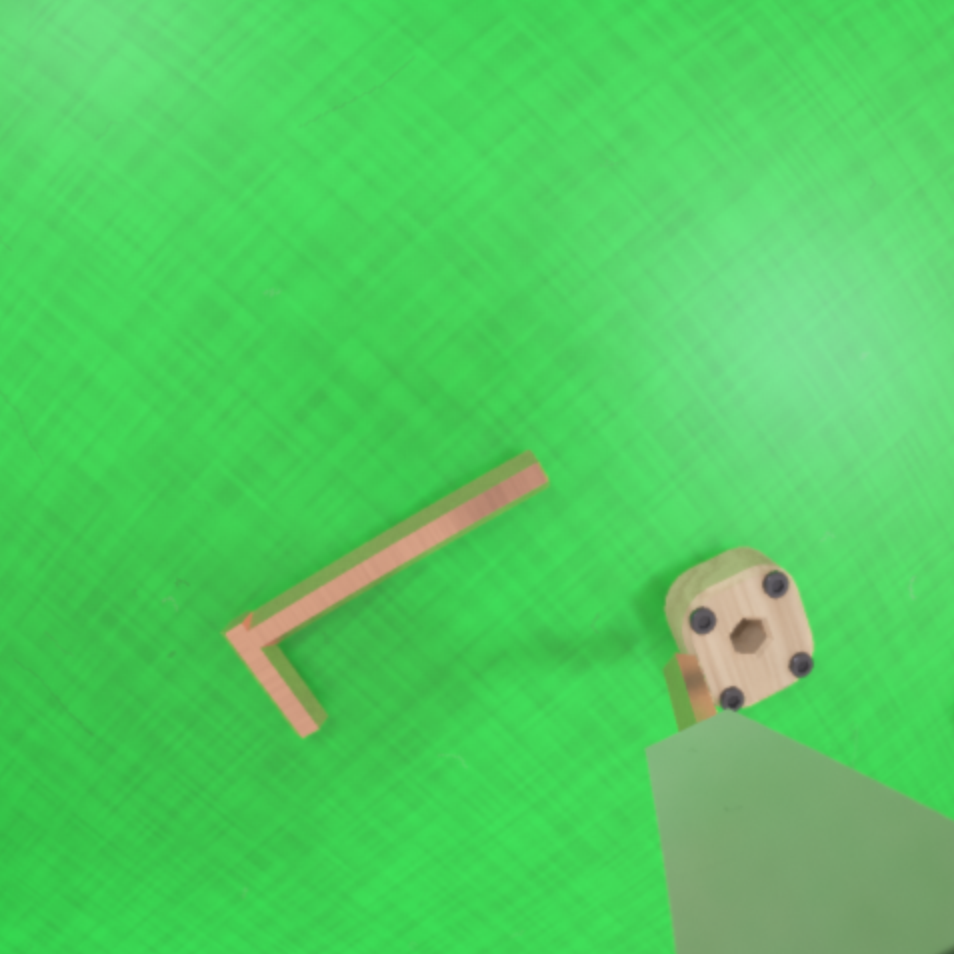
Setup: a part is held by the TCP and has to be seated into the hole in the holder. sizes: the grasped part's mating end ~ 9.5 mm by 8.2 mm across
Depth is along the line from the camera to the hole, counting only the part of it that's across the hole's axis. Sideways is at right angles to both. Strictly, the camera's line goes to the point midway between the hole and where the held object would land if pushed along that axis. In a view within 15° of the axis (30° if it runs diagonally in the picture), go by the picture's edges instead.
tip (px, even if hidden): (682, 670)
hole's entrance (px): (750, 638)
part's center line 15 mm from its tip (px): (690, 696)
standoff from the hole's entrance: 2.2 mm
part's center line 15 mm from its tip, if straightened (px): (703, 700)
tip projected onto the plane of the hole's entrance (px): (679, 666)
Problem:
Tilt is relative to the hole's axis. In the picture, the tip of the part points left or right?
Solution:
right
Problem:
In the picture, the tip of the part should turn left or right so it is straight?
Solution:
left
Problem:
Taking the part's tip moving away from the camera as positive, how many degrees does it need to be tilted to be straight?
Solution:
-10°
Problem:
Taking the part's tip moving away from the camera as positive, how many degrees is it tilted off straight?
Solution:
10°
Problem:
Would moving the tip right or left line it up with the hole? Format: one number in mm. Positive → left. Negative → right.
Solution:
-16.9
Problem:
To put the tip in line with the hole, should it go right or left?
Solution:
right
